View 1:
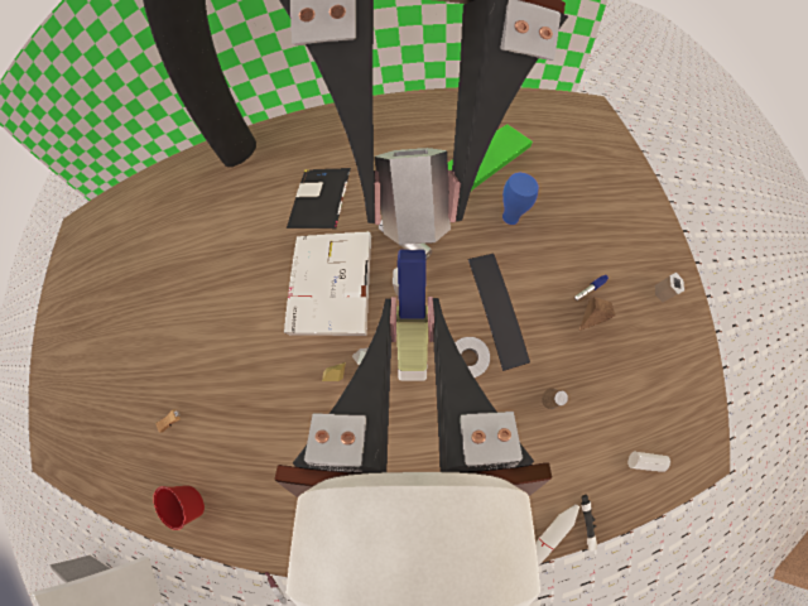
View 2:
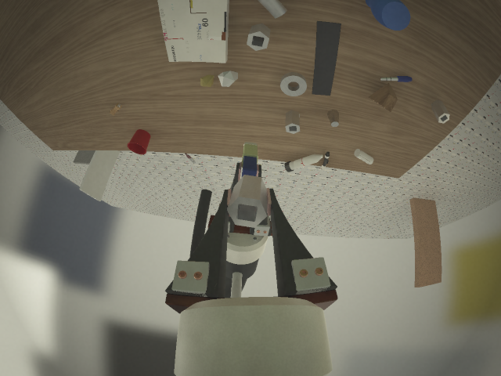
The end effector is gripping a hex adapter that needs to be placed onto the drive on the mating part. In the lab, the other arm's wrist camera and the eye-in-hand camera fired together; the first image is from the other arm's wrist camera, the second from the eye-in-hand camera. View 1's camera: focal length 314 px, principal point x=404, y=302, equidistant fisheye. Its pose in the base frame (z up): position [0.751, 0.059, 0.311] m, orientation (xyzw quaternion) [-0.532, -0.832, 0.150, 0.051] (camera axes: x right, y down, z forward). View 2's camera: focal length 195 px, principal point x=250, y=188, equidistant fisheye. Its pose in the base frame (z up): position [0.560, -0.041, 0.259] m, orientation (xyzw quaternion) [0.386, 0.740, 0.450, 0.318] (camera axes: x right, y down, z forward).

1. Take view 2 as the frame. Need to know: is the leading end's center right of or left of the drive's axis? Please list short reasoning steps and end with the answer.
Leading end at x=250, y=188, drive at x=249, y=176
Gap along the axis ≈ 12.8 mm
Pushed straight on, it lands at x=251, y=181
Its miss has a component of 2.2 px right
Scale that way ≈ 1.14 px/mm
Offset = 2.2 / 1.14 = 1.9 mm
Answer: right
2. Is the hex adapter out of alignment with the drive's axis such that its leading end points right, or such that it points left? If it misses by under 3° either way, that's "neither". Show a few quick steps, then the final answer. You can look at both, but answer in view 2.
Leading end at x=250, y=188
30 mm back along its center line: x=247, y=210
If it were straight, that would be at x=250, y=210
The difference has a component of 3.0 px left
At about 1.44 px/mm, that's 3.0 / 1.44 = 2.1 mm
Its rear end leans asin(2.1 / 30) = 4° that way, so its leading end points right
Answer: right
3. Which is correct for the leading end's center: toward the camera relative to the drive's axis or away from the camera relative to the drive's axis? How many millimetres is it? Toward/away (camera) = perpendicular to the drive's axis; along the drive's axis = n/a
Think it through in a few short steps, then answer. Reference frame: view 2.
View 2: leading end at x=250, y=188, drive at x=249, y=176
View 1: leading end at x=417, y=232, drive at x=411, y=254
Let g be the gap along the axis, d the offset away from view 2's camera, and s the offset to the right in view 2
s ≈ 2.0 mm
In view 2 it looks 10.4 mm out along the axis: 0.44 g + 0.9 d - 0.01 s = 10.4
In view 1 it looks 9.2 mm out along the axis: 0.9 g - 0.44 d + 0.04 s = 9.2
Solving: g = 12.7 mm, d = 5.3 mm
Answer: 5.3 mm away
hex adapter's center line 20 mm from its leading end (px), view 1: x=413, y=185
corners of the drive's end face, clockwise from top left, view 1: x=400, y=249, x=423, y=249, x=423, y=259, x=399, y=259
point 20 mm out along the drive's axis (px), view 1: x=411, y=211
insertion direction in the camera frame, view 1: [0.02, 0.82, 0.57]
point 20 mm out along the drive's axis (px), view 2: x=248, y=187
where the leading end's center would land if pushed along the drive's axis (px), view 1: x=417, y=259
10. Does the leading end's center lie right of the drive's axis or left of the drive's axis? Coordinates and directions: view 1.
right
